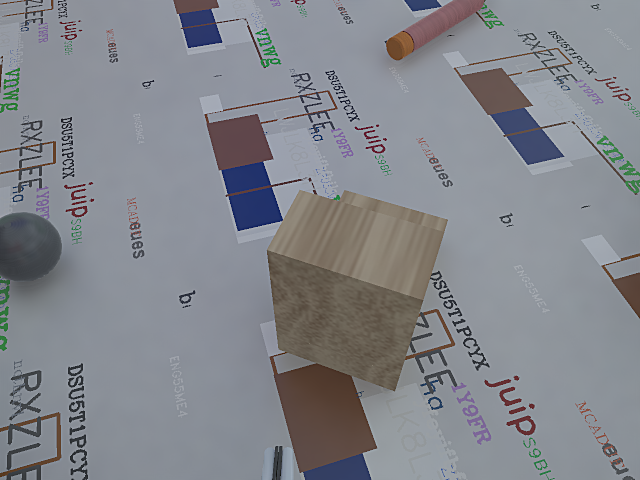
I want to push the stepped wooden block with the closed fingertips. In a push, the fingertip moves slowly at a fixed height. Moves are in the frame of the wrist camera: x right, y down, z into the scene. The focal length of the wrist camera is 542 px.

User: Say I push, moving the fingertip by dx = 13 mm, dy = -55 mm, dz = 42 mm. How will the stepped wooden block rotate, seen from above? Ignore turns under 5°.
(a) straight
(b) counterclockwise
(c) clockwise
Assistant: c

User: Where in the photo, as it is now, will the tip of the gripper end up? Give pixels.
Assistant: (322, 277)

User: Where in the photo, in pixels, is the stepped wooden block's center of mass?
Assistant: (359, 284)

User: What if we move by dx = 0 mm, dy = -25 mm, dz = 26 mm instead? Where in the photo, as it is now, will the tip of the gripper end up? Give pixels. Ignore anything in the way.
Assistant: (285, 365)

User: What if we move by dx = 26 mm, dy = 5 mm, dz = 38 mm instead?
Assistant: (357, 439)

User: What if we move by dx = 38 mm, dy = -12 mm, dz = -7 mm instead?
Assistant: (408, 436)

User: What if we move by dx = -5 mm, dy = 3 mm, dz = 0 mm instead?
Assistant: (262, 477)
